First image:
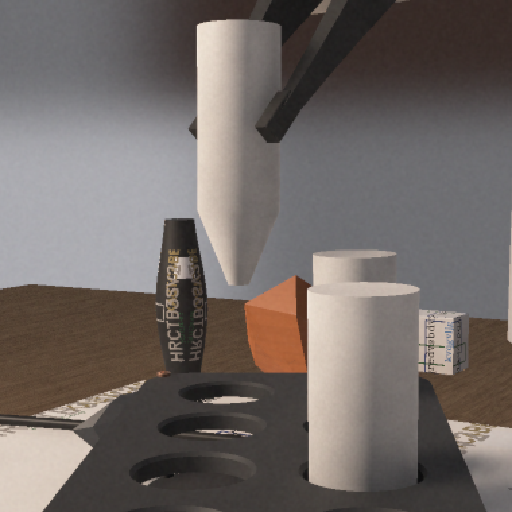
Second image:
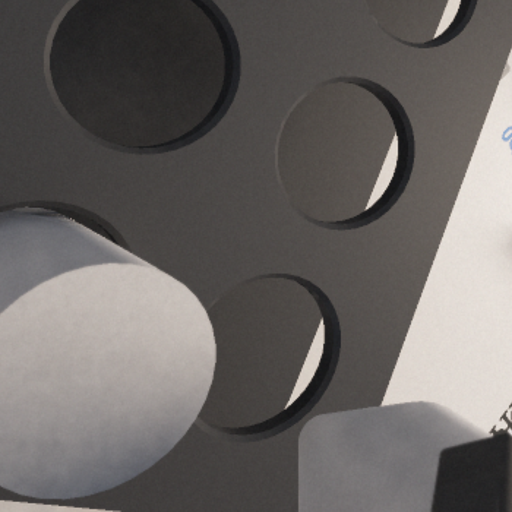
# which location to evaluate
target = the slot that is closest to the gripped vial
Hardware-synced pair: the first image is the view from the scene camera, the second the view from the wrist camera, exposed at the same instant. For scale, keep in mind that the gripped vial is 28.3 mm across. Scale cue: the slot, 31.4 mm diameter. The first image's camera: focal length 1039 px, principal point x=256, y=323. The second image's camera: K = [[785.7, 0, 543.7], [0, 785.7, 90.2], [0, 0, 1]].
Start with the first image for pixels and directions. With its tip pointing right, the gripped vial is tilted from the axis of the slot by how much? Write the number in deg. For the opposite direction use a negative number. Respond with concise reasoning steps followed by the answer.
Tip at x=238, y=284
50 mm back along its center line: x=238, y=138
If it were straight, that would be at x=236, y=138
The difference has a component of 2.8 px right
At about 2.94 px/mm, that's 2.8 / 2.94 = 1.0 mm
Its back end leans asin(1.0 / 50) = 1° that way, so its tip points left
=> -1
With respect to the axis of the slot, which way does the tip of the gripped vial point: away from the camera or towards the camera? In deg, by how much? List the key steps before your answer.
If it were straight, the gripped vial would be seen about 83° from end-on
It's seen about 85° from end-on
Its back end leans 85 - 83 = 2° away from the camera, so its tip points towards the camera
=> Towards, 2°
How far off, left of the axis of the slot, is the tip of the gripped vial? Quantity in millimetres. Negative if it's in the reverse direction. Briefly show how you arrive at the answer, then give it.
Tip at x=238, y=284, slot at x=226, y=391
Gap along the axis ≈ 37.0 mm
Pushed straight in, it lands at x=240, y=388
Its miss has a component of 14.4 px right
Scale that way ≈ 2.85 px/mm
Offset = 14.4 / 2.85 = 5.1 mm
=> -5.1
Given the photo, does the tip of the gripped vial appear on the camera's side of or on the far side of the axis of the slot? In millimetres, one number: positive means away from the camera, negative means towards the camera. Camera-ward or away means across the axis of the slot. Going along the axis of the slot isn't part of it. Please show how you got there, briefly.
The first image: tip at x=238, y=284, slot at x=226, y=391
The second image: tip at x=319, y=436, slot at x=265, y=356
Let g be the gap along the axis, d the offset away from the first image's camera, and s the offset to the right in the first image
s ≈ 5.1 mm
In the first image it looks 37.0 mm out along the axis: 0.97 g + 0.23 d = 37.0
In the second image it looks 5.6 mm across the axis (down is positive): 0.93 d + 0.36 s = 5.6
Solving: g = 37.2 mm, d = 4.0 mm
=> +4.0
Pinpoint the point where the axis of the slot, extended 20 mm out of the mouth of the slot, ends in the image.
x=225, y=335
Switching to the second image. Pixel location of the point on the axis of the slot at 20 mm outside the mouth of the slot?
x=308, y=384
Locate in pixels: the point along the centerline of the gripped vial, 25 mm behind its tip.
x=395, y=503
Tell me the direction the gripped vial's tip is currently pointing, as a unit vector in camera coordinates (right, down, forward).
[-0.64, -0.04, 0.77]
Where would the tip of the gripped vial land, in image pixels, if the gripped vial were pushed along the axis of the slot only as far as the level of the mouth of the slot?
x=234, y=374
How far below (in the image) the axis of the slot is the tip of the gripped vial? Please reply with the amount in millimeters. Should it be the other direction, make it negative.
+2.1
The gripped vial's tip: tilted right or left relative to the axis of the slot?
Right
